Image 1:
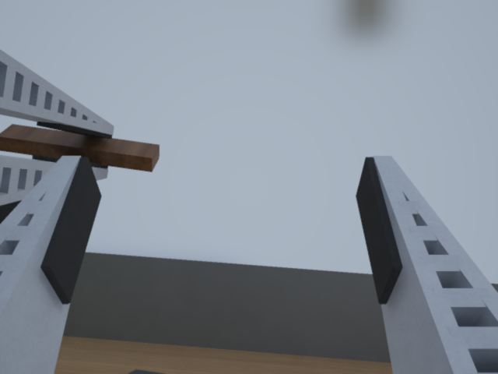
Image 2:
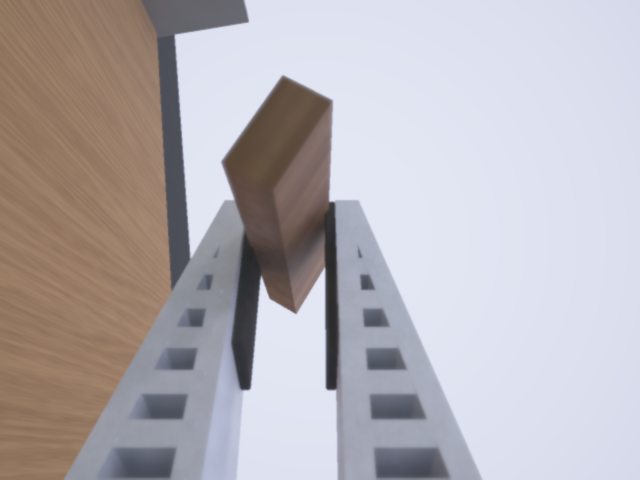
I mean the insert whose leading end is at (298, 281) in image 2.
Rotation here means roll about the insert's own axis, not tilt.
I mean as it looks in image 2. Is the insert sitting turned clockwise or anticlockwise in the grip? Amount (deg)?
30° clockwise
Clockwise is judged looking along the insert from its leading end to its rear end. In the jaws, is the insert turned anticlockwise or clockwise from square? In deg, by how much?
30° anticlockwise
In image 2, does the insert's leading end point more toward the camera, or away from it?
Away
